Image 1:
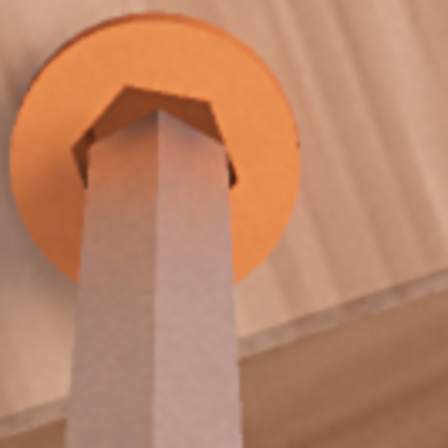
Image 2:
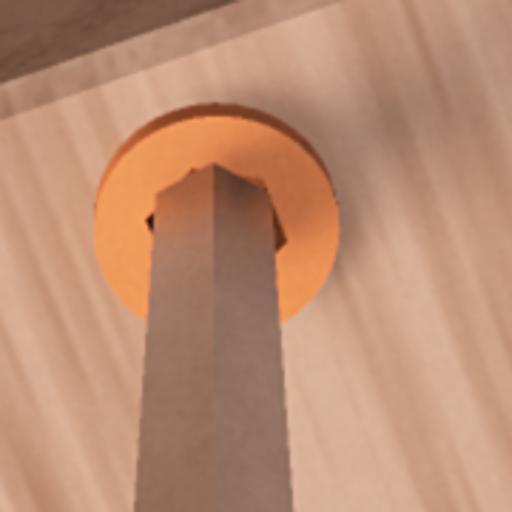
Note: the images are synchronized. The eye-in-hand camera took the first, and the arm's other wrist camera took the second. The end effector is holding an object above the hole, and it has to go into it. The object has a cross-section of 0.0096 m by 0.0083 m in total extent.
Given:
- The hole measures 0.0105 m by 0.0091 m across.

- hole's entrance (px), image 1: [154, 164]
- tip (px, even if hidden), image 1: [158, 180]
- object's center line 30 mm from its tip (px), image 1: [154, 401]
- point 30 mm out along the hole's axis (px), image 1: [132, 331]
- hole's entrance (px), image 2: [216, 230]
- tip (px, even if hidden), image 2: [213, 222]
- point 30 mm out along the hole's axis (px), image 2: [232, 453]
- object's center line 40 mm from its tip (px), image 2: [213, 484]
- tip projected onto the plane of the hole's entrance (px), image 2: [212, 219]
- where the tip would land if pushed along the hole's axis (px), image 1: [158, 178]

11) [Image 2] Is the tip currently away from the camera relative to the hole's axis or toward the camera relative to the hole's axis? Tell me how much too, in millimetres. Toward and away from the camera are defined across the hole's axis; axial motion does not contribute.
toward, 0.9 mm

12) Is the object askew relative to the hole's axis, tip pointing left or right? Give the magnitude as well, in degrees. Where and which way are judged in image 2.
right, 1.4°

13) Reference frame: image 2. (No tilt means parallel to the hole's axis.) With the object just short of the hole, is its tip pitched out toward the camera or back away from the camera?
Back away from the camera

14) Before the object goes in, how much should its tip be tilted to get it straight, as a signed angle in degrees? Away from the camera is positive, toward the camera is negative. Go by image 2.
-5.1°

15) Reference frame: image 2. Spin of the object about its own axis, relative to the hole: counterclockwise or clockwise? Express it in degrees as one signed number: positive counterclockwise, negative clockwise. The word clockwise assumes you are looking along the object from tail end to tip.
-20.5

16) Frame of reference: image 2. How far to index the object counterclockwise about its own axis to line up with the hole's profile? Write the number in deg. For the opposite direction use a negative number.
20.5

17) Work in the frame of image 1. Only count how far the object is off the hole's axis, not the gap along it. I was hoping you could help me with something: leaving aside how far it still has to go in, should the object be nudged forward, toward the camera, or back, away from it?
forward

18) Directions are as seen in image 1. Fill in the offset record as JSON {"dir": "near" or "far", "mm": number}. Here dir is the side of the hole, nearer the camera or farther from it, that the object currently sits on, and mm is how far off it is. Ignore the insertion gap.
{"dir": "far", "mm": 0.8}
